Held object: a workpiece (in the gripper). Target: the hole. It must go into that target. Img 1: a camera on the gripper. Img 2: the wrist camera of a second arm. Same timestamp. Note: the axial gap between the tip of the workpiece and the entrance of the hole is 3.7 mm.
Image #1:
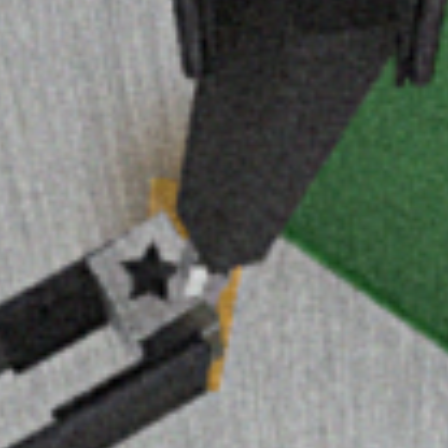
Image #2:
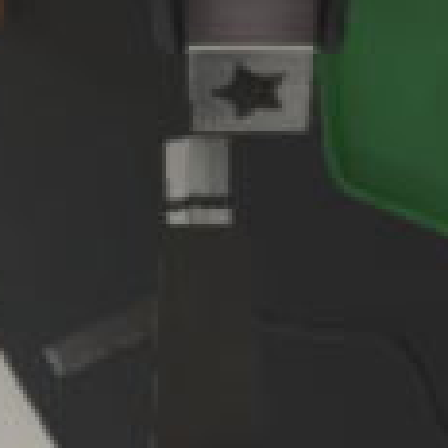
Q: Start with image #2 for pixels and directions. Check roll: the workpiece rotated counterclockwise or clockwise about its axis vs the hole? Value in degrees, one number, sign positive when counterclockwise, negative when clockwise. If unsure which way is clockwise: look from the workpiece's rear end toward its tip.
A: -6
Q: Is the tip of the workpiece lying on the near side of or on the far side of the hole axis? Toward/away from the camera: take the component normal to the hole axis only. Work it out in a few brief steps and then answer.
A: Image #2: tip at (198, 142), hole at (251, 92)
Image #1: tip at (201, 284), hole at (150, 274)
Let g be the gap along the axis, d the offset away from image #2's camera, and s the offset to the right in image #2
s ≈ -8.9 mm
In image #2 it looks 7.4 mm out along the axis: 0.78 g + 0.62 d + 0.02 s = 7.4
In image #1 it looks 9.6 mm across the axis (right is positive): 0.96 d - 0.28 s = 9.6
Solving: g = 3.8 mm, d = 7.4 mm
So: Far side
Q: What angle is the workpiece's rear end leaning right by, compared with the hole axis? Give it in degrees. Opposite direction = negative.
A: 2
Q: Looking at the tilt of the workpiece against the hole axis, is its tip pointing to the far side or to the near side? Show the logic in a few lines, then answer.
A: If it were straight, the workpiece would be seen about 54° from end-on
It's seen about 78° from end-on
Its rear end leans 78 - 54 = 24° to the far side, so its tip points to the near side
So: Near side
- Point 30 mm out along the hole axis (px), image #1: (129, 193)
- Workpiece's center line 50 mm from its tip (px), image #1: (277, 78)
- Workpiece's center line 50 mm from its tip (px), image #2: (208, 438)
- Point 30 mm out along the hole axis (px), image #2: (251, 260)
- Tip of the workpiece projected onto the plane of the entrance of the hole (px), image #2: (198, 122)
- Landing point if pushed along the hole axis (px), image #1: (202, 293)
